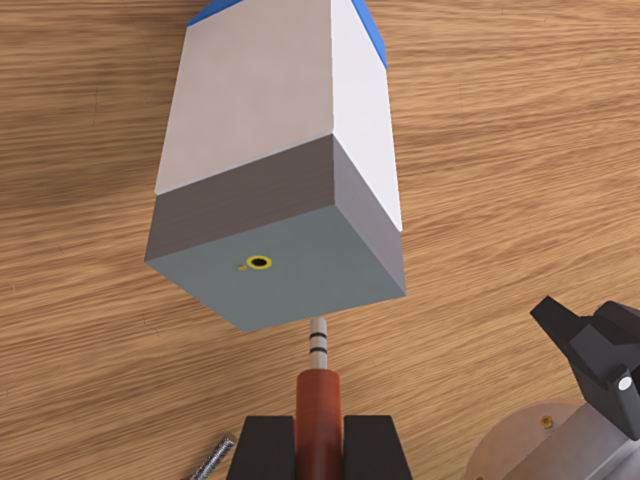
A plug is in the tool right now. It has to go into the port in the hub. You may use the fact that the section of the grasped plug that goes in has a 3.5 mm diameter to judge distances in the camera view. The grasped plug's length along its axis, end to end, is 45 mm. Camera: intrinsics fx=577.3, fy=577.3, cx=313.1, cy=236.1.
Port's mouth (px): (259, 262)
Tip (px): (317, 319)
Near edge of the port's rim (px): (258, 258)
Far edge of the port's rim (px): (259, 266)
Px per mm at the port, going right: 4.2
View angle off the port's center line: 59°
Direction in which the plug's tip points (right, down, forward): [0.00, -0.74, 0.67]
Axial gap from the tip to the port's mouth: 17 mm
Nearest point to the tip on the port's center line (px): (254, 328)
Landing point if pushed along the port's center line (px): (317, 252)
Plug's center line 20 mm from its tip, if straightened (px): (318, 413)
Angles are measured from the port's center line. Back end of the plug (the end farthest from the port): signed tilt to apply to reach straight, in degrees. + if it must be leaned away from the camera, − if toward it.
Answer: 8°
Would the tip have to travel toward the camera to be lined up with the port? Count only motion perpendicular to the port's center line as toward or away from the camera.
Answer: No
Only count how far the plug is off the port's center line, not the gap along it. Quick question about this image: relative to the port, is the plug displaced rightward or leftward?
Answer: It's displaced rightward.
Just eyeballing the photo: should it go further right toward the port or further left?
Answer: It should go further left.
